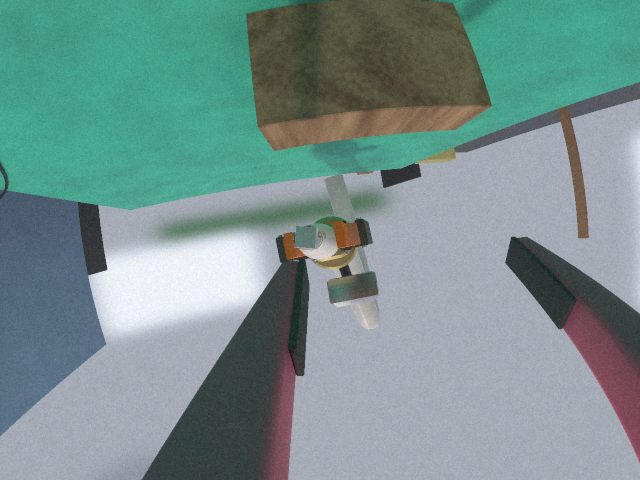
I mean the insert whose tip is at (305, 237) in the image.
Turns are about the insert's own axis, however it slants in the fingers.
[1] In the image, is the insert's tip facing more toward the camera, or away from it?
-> toward
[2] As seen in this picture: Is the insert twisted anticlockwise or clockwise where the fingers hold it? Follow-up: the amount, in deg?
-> clockwise, 16°
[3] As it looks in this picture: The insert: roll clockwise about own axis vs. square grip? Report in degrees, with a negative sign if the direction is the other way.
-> 16
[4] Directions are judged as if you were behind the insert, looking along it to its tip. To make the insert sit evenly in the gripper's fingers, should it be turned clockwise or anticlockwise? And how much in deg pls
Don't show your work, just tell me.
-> clockwise, 16°
